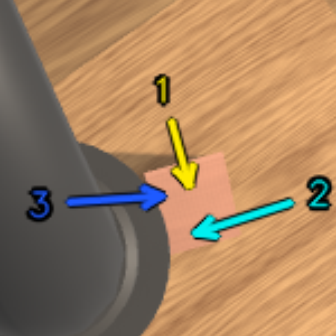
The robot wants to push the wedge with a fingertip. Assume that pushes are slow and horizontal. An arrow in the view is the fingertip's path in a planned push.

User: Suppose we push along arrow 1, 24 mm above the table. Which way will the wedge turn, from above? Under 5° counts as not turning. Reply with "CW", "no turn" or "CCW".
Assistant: no turn
